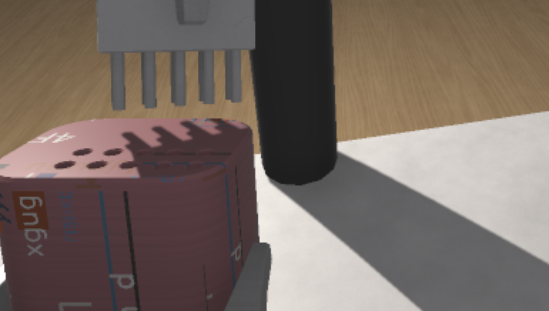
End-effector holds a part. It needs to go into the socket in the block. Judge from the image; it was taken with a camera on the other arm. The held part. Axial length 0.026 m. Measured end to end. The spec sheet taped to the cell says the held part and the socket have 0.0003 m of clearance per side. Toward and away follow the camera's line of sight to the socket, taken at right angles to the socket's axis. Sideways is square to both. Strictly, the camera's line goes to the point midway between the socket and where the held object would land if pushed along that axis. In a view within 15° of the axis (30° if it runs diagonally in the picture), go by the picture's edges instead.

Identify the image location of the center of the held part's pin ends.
(178,104)
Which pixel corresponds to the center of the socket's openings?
(137,158)
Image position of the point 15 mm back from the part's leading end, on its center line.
(177,24)
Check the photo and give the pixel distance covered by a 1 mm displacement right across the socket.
6.9
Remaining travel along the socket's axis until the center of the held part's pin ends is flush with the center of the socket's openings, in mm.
3.4 mm
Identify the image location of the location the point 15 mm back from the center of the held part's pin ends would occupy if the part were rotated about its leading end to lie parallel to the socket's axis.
(171,26)
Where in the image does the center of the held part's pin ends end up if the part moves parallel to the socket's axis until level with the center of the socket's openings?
(180,121)
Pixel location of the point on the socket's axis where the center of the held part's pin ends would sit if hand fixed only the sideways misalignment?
(134,138)
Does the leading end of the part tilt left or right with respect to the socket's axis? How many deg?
Left, 4 deg
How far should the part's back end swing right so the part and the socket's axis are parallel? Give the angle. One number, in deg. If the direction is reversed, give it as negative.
-4
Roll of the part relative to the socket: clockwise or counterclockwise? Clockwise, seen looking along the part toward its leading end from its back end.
Counterclockwise
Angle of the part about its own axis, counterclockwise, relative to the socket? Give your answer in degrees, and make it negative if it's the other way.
29
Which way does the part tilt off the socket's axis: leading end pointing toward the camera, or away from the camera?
Toward
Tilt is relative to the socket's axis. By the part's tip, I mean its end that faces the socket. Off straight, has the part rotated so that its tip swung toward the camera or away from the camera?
Toward the camera
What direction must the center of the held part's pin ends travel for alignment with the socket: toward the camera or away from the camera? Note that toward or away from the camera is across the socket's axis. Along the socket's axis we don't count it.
Toward
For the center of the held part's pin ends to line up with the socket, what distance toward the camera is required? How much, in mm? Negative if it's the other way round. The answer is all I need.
16.0
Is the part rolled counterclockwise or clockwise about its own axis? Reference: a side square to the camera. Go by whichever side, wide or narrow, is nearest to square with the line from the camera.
Counterclockwise
